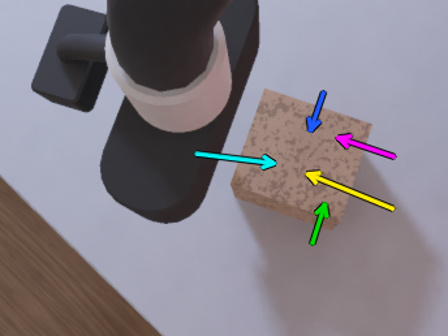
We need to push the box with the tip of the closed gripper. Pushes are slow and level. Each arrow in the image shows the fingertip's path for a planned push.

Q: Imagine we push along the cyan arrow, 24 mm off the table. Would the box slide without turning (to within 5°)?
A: Yes
